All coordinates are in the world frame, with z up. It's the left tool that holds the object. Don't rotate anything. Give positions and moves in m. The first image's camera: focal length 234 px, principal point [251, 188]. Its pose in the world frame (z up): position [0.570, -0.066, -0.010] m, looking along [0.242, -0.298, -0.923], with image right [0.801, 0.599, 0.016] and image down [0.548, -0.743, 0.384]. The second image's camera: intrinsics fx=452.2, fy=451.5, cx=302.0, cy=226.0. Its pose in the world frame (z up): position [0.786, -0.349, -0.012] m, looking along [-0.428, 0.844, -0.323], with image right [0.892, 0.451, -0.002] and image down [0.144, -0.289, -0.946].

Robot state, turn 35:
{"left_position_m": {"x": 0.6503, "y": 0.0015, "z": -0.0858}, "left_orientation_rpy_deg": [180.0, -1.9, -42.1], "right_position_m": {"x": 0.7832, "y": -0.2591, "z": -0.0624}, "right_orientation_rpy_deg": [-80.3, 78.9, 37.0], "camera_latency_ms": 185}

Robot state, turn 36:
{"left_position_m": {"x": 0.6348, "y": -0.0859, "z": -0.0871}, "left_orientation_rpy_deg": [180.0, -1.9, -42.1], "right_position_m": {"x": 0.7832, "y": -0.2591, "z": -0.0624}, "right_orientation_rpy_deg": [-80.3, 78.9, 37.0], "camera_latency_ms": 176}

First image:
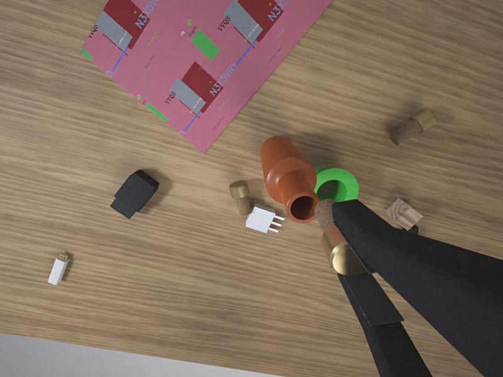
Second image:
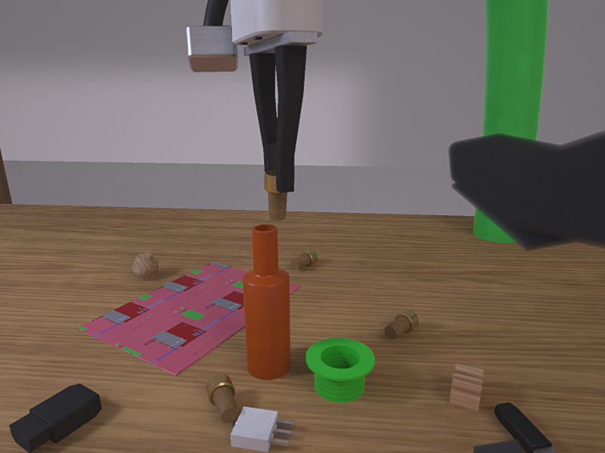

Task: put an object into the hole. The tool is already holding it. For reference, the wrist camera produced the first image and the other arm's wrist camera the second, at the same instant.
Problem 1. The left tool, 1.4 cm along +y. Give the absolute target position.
{"x": 0.6348, "y": -0.0719, "z": -0.0871}
